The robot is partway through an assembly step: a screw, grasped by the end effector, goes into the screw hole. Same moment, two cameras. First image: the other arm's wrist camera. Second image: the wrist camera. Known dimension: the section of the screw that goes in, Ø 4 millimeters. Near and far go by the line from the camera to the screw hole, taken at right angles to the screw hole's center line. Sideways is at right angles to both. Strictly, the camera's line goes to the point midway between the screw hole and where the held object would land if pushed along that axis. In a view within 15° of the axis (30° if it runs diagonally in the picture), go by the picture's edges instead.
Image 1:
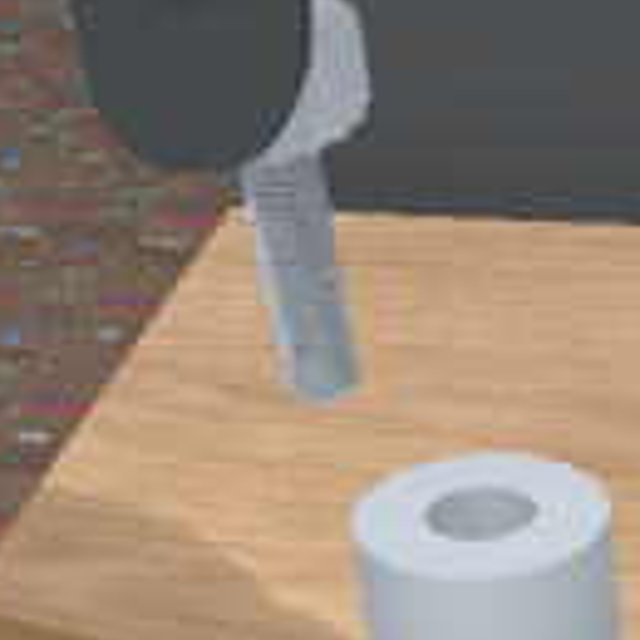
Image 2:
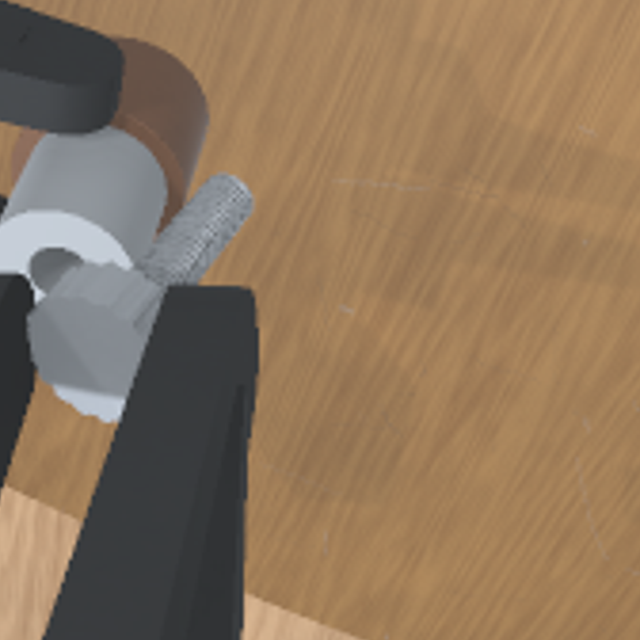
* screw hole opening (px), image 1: (480, 512)
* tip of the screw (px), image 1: (324, 380)
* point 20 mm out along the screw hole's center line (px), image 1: (442, 79)
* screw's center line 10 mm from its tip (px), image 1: (290, 218)
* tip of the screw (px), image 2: (229, 196)
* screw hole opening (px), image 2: (60, 273)
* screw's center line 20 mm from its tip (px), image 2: (94, 360)
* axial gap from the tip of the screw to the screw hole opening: 0.6 mm
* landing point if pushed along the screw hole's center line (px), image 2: (230, 191)
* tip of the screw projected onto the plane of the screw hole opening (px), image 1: (325, 391)

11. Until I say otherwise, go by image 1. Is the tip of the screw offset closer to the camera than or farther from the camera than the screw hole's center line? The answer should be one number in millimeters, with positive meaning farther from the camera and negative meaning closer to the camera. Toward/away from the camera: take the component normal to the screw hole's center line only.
+14.3

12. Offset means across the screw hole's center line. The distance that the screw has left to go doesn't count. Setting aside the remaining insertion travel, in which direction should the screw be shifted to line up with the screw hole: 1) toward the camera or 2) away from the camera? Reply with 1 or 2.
1

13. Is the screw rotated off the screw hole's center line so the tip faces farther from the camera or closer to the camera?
farther

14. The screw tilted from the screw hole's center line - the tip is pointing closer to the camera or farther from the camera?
farther

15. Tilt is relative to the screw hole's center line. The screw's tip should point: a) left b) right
a

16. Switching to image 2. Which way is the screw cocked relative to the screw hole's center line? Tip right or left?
right

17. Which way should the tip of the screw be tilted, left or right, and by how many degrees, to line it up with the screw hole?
Left, 15 degrees
